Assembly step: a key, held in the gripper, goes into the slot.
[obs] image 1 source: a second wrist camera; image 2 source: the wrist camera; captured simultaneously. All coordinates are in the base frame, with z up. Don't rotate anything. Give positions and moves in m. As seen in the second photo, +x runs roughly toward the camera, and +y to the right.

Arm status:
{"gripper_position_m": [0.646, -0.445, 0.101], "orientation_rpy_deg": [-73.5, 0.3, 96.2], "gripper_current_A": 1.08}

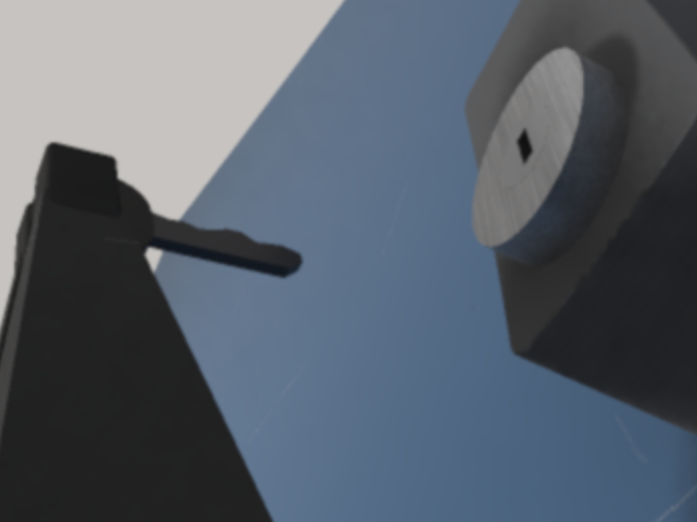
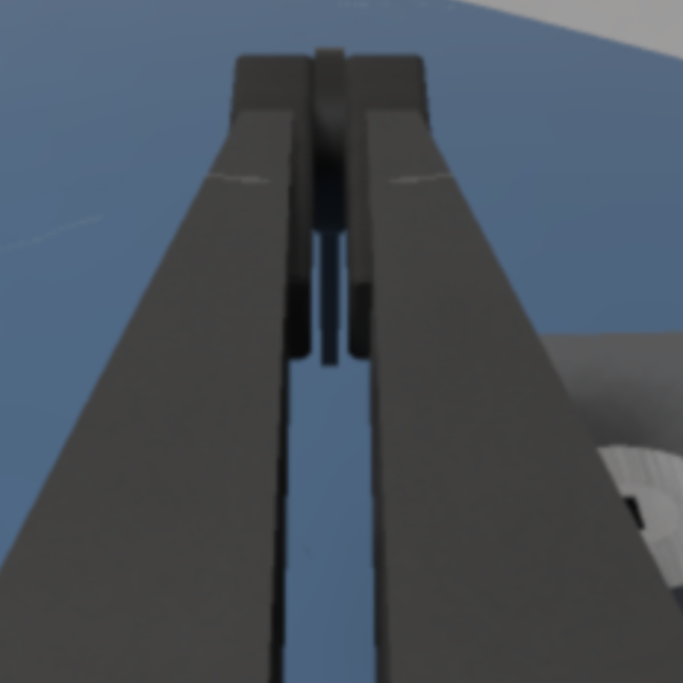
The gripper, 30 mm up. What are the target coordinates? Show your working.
Now at [0.646, -0.445, 0.101]
Move by [0.000, 0.000, 0.030]
x: 0.646 + 0.000 = 0.646
y: -0.445 + 0.000 = -0.445
z: 0.101 + 0.030 = 0.131
Final answer: [0.646, -0.445, 0.131]
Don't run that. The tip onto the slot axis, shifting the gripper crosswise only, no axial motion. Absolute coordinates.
[0.651, -0.405, 0.101]
